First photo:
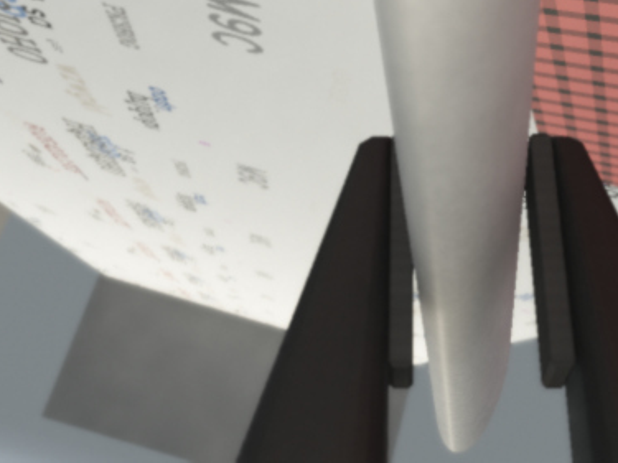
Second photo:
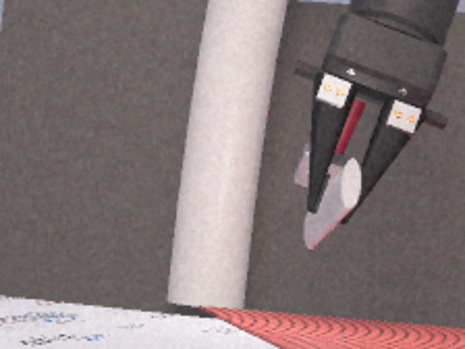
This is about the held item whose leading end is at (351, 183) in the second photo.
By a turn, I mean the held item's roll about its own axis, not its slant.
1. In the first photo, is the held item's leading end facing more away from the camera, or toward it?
Away
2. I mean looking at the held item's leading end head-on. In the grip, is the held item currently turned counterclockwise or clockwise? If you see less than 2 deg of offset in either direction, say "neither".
Counterclockwise
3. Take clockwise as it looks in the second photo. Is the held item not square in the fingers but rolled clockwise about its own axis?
No
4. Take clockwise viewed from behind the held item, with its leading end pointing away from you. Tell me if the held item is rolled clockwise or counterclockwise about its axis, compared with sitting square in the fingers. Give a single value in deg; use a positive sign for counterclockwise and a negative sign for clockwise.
-15
